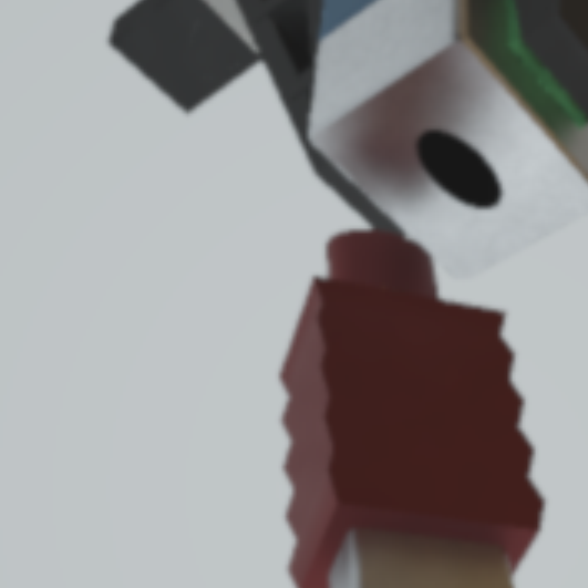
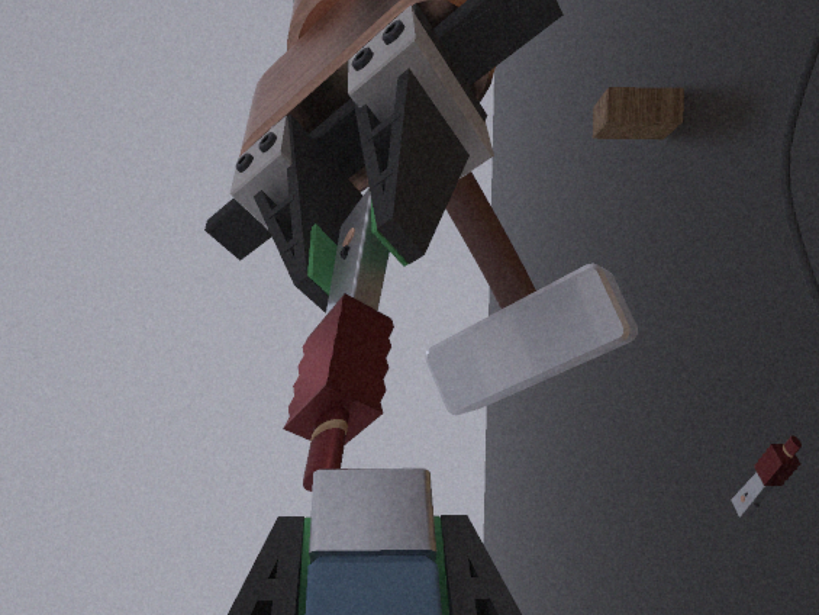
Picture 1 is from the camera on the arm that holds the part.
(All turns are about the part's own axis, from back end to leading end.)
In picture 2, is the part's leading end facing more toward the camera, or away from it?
Toward
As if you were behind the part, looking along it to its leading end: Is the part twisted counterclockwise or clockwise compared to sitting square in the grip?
Clockwise
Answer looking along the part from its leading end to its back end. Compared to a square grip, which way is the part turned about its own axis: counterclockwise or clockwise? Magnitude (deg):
Counterclockwise, 19 deg
